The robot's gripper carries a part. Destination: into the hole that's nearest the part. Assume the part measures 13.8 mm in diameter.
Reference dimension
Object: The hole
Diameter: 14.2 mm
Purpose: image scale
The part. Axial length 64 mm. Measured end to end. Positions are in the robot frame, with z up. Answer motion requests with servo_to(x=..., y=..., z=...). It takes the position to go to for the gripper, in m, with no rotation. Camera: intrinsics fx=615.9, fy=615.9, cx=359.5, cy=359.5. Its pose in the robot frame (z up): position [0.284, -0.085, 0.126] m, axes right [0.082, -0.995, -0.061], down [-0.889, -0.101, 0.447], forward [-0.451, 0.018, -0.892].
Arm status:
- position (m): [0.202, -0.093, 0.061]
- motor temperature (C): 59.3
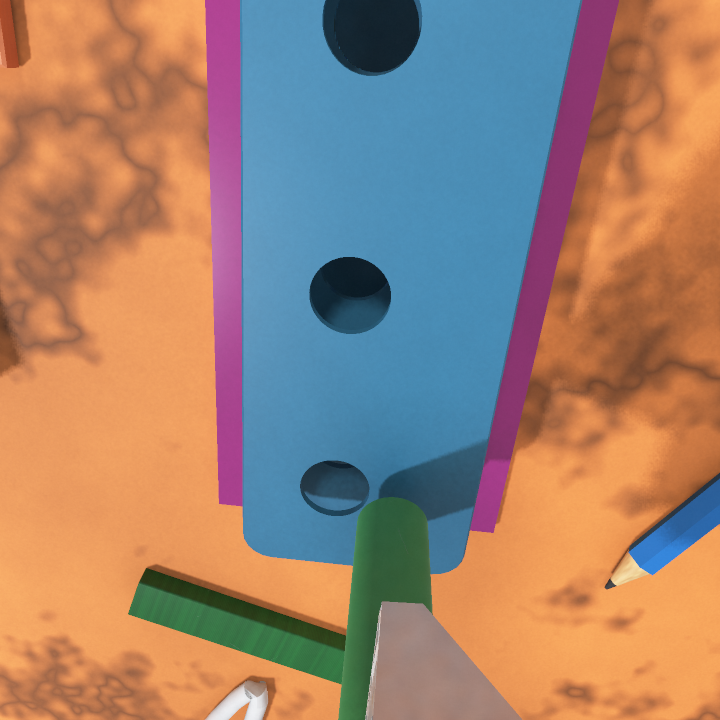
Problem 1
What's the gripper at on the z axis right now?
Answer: 0.061 m
